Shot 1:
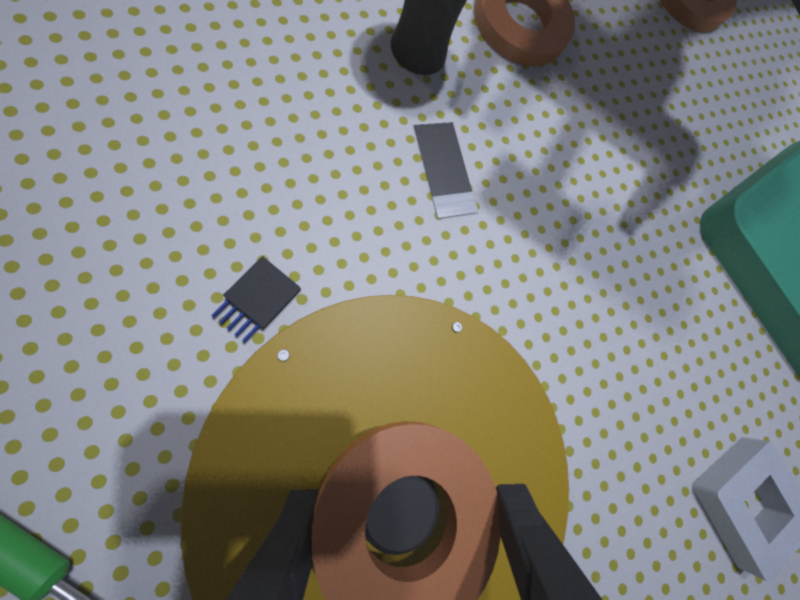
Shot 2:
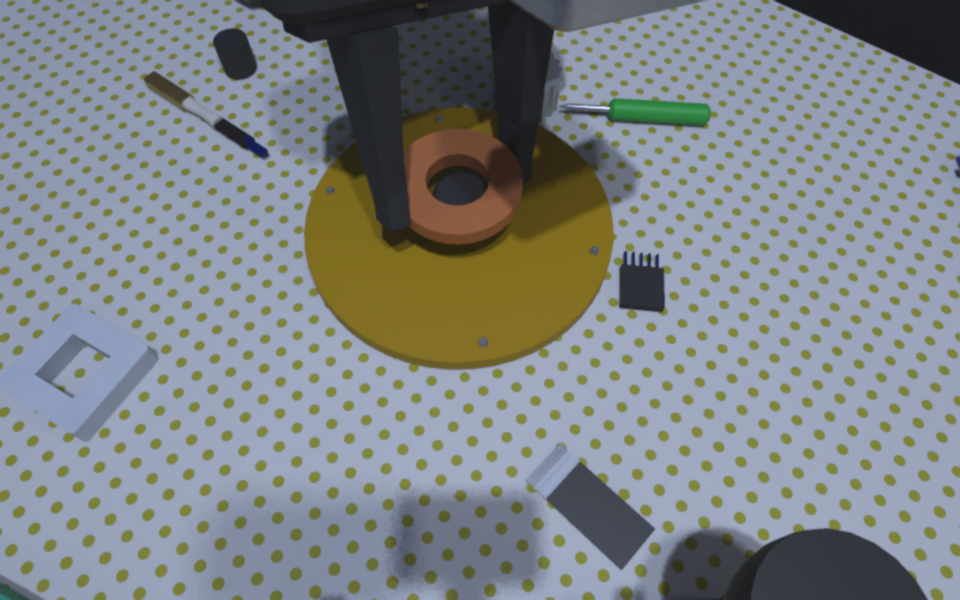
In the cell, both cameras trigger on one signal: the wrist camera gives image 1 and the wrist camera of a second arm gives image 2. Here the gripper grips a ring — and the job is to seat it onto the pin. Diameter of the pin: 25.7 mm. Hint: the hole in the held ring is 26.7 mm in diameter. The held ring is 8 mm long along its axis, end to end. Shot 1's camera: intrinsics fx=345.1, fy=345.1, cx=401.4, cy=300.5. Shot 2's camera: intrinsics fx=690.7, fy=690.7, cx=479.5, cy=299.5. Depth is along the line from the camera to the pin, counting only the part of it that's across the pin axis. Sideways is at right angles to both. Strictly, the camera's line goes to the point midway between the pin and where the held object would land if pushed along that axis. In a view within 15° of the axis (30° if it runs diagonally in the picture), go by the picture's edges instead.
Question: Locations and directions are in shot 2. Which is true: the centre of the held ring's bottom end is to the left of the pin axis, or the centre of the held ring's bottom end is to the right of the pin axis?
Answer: Left

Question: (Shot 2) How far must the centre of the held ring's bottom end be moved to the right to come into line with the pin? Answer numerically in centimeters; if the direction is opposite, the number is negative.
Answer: 0.16

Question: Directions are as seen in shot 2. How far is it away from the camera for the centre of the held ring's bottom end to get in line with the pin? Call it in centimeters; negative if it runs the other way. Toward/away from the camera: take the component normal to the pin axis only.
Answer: -0.04

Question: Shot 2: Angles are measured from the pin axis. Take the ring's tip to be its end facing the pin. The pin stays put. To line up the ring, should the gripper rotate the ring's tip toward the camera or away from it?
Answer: Rotate the tip 1.6° toward the camera.

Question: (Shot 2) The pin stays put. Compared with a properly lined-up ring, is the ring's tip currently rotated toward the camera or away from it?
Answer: The tip is rotated 1.6° away from the camera.
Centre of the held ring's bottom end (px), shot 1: [405, 516]
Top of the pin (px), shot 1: [401, 511]
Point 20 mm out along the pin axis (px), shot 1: [418, 543]
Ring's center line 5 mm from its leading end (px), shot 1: [410, 523]
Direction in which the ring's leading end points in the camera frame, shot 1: [-0.23, 0.21, 0.95]
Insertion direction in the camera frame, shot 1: [-0.22, 0.18, 0.96]
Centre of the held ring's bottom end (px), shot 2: [457, 190]
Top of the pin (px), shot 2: [461, 192]
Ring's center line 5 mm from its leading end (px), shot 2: [457, 183]
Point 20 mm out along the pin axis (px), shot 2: [460, 161]
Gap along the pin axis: 0.12 cm
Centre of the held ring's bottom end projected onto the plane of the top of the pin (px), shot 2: [457, 192]
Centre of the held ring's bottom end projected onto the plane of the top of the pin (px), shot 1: [405, 514]
